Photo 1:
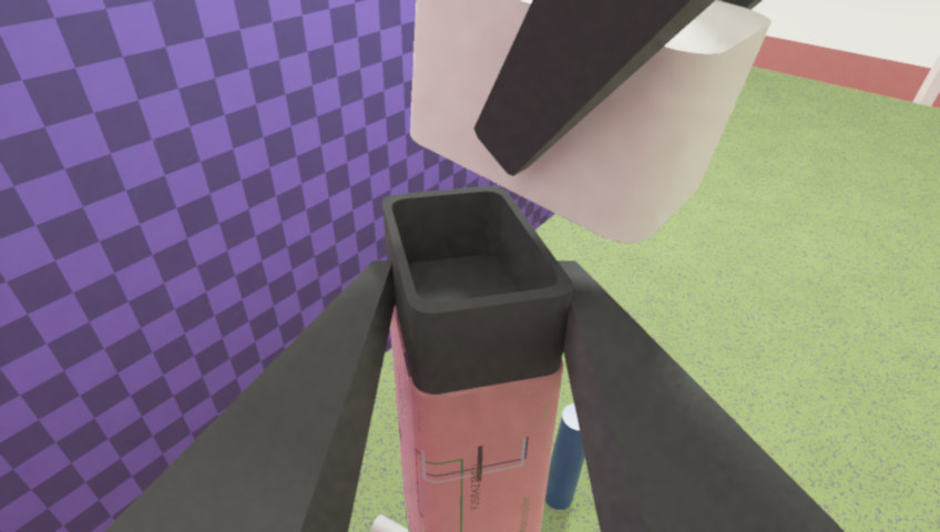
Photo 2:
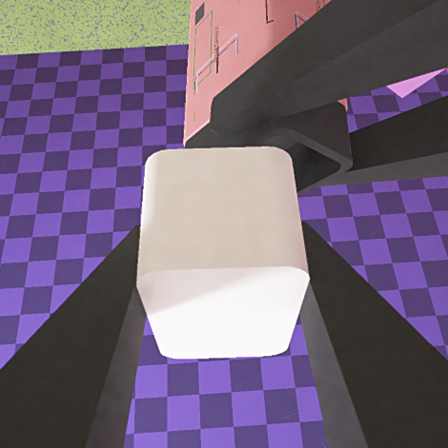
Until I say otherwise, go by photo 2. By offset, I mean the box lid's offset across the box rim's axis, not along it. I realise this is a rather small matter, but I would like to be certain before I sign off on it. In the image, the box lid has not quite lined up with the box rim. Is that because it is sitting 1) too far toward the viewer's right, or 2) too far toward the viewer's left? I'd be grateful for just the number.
2
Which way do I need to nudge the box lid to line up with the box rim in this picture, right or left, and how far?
Right, 13.2 mm
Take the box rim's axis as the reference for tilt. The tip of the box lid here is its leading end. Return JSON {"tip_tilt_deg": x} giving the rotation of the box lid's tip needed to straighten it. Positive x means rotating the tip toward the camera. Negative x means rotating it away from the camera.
{"tip_tilt_deg": 8.9}
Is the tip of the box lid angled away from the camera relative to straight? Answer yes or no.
yes
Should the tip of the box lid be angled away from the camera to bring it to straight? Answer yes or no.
no
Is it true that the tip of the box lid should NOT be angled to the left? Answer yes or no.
yes
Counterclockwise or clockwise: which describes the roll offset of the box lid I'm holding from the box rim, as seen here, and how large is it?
Counterclockwise, 37.7°.
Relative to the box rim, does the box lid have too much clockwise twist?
No.
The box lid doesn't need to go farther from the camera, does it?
Yes, it does.
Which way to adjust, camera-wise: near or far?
Far.
